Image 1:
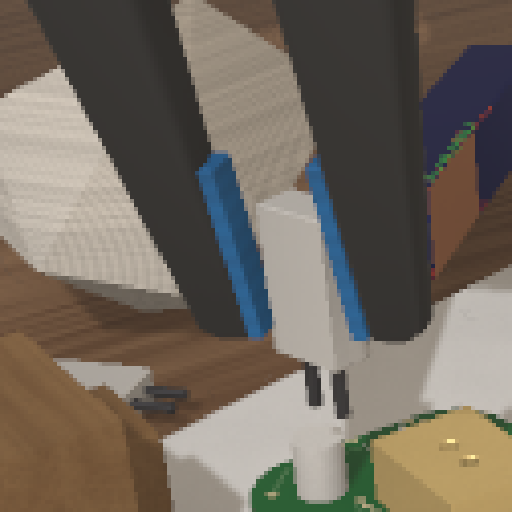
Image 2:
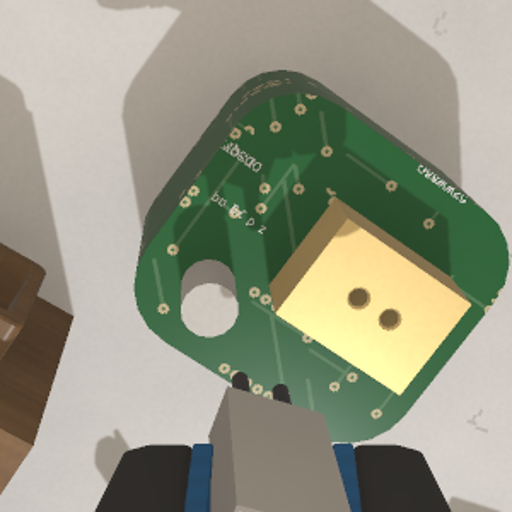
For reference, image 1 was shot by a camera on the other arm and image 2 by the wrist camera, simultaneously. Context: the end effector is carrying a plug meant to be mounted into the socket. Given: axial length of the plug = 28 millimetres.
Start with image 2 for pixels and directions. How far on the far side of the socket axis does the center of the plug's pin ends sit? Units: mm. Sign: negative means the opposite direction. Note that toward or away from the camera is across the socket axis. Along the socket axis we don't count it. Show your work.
Image 2: leading end at (260, 385), socket at (374, 309)
Image 1: leading end at (329, 409), socket at (460, 453)
Let g be the gap along the axis, d the offset away from image 2's camera, and s the offset to the right in image 2
s ≈ -16.2 mm
In image 2 it looks 2.0 mm out along the axis: 0.46 g + 0.88 d + 0.14 s = 2.0
In image 1 it looks 6.8 mm out along the axis: 0.87 g - 0.49 d - 0.06 s = 6.8
Solving: g = 7.3 mm, d = 1.0 mm
=> +1.0

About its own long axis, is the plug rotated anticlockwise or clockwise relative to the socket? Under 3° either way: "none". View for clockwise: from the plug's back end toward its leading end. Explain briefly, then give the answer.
Across its leading end, its midline runs from (232, 377) to (287, 393)
Matched to the socket, that would run from (236, 370) to (283, 400)
So it's rolled about 16° anticlockwise
=> anticlockwise

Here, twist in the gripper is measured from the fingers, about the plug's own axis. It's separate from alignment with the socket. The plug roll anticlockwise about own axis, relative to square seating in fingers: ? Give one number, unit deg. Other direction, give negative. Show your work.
Across its leading end, its midline runs from (232, 377) to (287, 393)
Square in the fingers, that would run from (230, 386) to (289, 384)
So it's rolled about 20° clockwise
=> -20

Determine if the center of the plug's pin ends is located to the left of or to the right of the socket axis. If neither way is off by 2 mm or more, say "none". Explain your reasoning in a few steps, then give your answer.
Leading end at (260, 385), socket at (374, 309)
Gap along the axis ≈ 7.3 mm
Pushed straight in, it lands at (255, 355)
Its miss has a component of 127.5 px to the left
Scale that way ≈ 7.87 px/mm
Offset = 127.5 / 7.87 = 16.2 mm
=> left

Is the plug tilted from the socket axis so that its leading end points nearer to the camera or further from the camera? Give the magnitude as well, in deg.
0°

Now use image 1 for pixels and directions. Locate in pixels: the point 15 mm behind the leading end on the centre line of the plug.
(316, 303)

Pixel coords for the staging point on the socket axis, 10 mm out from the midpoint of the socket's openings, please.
(454, 384)

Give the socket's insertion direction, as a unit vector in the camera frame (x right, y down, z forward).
[0.09, 0.88, 0.47]

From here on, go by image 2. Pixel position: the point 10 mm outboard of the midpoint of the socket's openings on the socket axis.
(392, 345)

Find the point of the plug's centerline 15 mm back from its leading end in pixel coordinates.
(272, 461)

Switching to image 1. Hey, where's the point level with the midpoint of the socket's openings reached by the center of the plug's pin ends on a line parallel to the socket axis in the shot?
(335, 459)
